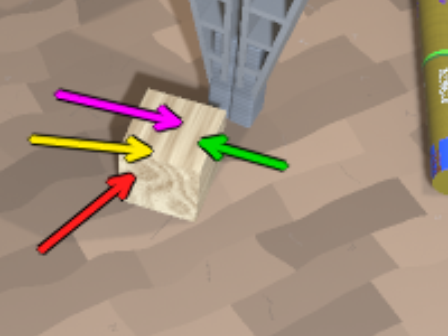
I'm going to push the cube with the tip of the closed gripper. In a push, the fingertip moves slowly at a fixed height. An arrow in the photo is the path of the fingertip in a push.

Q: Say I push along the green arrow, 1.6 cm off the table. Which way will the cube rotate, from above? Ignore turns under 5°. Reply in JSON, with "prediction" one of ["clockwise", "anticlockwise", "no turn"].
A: {"prediction": "anticlockwise"}
